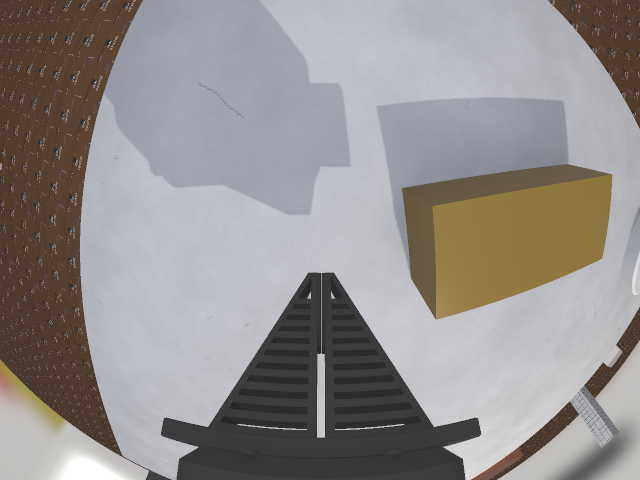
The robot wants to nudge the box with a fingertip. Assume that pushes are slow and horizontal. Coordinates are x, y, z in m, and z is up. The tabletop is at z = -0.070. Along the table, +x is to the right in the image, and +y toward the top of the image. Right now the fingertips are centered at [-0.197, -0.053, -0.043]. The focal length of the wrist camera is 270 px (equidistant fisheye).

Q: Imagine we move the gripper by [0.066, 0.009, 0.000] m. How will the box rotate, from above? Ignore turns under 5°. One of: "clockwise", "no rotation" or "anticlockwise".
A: no rotation

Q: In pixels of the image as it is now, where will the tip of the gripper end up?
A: [470, 255]

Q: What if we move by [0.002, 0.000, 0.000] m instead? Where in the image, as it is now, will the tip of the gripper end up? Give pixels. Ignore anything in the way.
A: [326, 278]

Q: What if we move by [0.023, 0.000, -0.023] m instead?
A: [367, 256]
